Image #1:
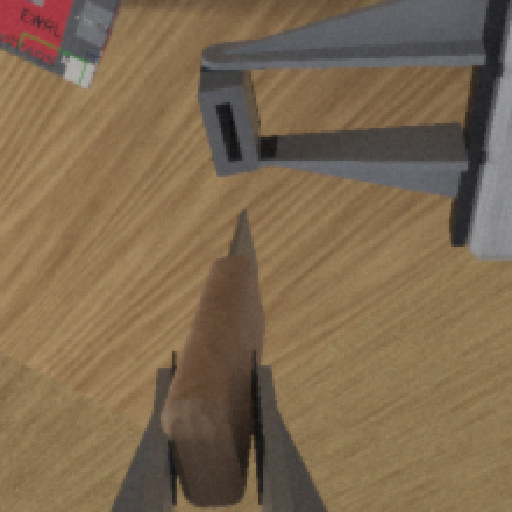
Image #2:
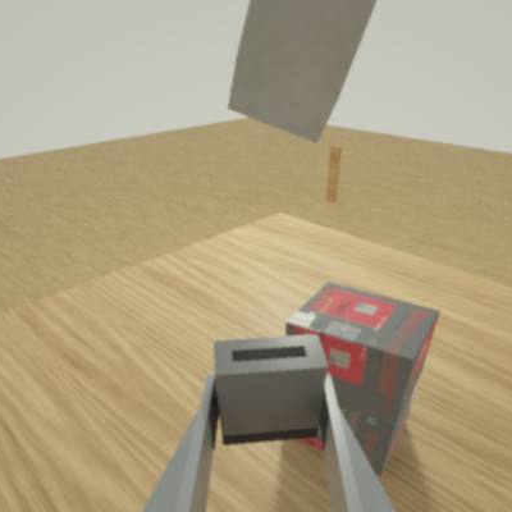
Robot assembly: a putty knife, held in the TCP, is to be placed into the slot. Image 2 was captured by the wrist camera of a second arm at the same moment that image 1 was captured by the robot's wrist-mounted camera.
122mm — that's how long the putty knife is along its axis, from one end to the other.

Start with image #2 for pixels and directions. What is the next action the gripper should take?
Tilt the putty knife's back end 19° left and 2° towards the camera, pivoting on its tip. Twist it 2° clockwise, as seen from its back end. Shift the putty knife 8.9 mm away from the camera. Then guide it straight in.

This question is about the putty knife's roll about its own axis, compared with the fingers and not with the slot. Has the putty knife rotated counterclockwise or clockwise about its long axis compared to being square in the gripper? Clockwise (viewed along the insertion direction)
counterclockwise

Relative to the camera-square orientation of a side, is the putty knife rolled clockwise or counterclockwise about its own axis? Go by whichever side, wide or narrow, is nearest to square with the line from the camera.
counterclockwise
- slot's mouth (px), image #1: (229, 133)
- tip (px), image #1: (251, 238)
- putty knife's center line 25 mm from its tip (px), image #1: (245, 266)
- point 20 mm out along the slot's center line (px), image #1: (227, 162)
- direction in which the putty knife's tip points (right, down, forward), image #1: [0.12, -0.47, 0.87]
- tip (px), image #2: (273, 126)
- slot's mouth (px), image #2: (269, 353)
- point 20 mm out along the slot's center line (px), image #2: (269, 299)
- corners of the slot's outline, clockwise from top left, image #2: (231, 350), (304, 345), (307, 356), (232, 361)
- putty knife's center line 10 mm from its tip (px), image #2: (293, 65)
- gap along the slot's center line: 65.0 mm
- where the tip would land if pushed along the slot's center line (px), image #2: (270, 372)
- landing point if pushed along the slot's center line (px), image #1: (253, 130)
